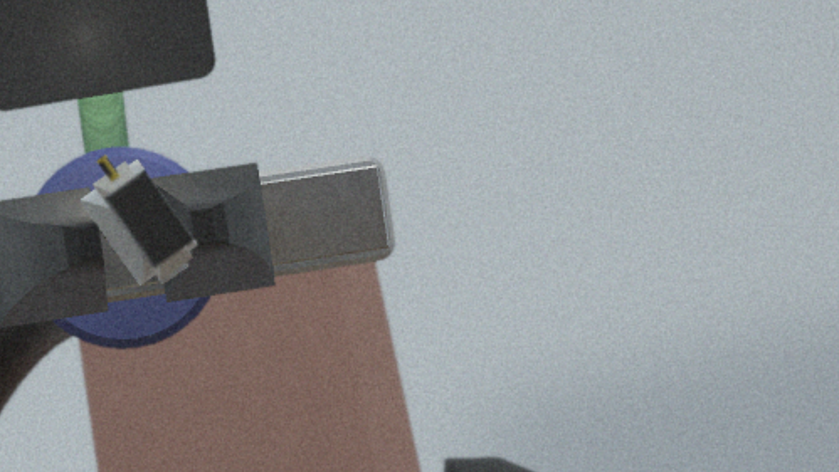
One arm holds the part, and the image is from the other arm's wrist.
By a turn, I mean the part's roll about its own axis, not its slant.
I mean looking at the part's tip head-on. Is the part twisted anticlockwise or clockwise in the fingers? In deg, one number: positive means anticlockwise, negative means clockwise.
27
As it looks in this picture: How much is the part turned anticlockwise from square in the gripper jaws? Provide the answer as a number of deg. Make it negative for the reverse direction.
27
